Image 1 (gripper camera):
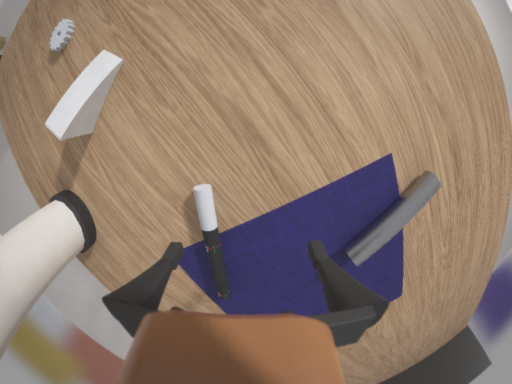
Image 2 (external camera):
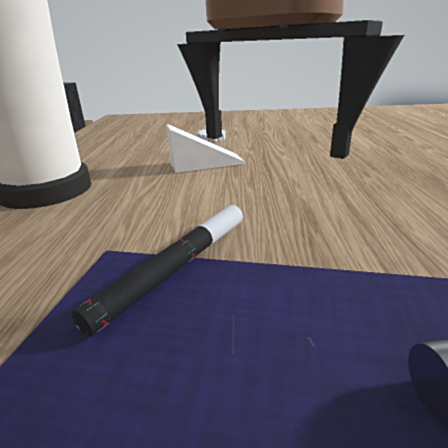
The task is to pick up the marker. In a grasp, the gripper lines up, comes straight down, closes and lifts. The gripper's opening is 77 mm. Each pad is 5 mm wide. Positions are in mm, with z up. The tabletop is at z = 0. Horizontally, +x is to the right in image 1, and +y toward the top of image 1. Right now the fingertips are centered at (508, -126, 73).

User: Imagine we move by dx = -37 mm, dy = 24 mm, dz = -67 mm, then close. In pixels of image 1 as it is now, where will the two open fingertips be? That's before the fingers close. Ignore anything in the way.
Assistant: (165, 179) and (249, 176)

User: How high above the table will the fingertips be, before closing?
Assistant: 6 mm

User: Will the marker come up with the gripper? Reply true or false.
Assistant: false

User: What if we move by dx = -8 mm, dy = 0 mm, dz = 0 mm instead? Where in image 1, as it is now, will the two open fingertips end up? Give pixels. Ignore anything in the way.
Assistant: (172, 245) and (294, 246)

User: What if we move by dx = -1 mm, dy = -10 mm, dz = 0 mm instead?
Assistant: (184, 258) and (303, 258)

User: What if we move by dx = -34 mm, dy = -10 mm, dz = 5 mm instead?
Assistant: (139, 258) and (251, 264)

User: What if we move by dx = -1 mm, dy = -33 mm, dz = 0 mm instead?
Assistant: (191, 282) and (299, 283)

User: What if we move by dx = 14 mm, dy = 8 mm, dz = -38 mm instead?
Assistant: (214, 209) and (315, 207)

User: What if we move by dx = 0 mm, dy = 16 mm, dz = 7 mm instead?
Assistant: (175, 231) and (314, 229)

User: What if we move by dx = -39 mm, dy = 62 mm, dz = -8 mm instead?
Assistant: (119, 149) and (242, 137)

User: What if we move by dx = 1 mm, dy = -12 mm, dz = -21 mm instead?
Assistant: (195, 243) and (300, 242)
